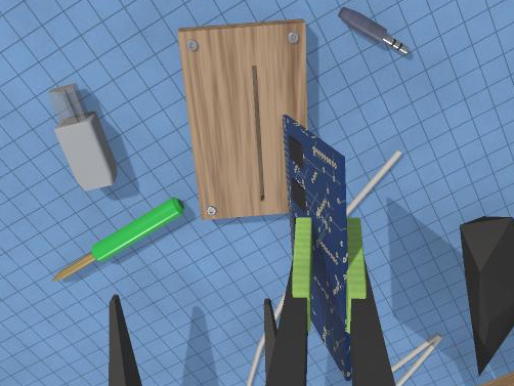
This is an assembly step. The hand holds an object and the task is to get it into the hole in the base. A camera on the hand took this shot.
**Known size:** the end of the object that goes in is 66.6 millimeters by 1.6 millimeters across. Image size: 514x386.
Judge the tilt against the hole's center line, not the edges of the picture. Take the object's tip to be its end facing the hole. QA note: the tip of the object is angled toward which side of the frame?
Left

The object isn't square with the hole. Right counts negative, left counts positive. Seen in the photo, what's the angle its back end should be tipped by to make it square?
11°

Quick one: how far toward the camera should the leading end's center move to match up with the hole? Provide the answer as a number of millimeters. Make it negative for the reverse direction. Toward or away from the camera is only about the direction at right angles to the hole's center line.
-0.3

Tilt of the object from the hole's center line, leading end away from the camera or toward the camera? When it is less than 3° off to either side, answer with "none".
Away

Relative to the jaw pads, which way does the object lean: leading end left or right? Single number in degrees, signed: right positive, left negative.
-20

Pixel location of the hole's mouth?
(258, 137)

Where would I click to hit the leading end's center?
(290, 209)

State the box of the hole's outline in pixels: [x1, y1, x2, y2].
[251, 67, 264, 199]

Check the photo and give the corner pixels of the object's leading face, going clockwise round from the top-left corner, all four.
(281, 118), (286, 118), (298, 288), (294, 289)

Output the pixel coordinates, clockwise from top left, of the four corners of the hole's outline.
(251, 67), (256, 67), (264, 199), (260, 199)

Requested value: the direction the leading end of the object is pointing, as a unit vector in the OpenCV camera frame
[-0.23, -0.34, 0.91]

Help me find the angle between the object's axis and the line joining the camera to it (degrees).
27°

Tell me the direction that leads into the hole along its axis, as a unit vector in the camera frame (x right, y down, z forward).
[-0.06, -0.48, 0.88]

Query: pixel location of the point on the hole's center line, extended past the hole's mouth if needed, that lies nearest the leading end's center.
(271, 213)

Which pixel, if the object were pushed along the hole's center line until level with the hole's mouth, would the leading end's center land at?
(272, 134)
